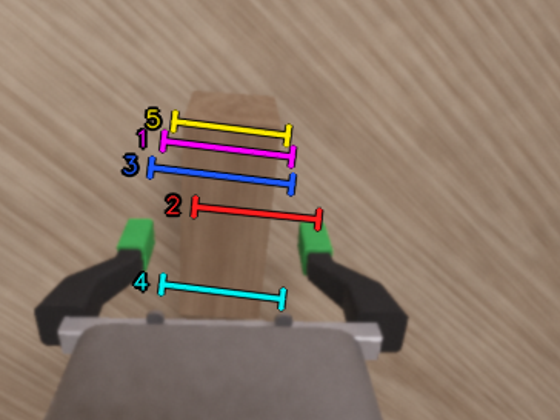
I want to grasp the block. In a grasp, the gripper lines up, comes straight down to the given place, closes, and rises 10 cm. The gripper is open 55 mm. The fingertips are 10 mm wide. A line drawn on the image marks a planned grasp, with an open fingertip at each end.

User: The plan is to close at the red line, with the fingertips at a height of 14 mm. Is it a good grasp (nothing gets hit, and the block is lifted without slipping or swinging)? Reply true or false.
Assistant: false
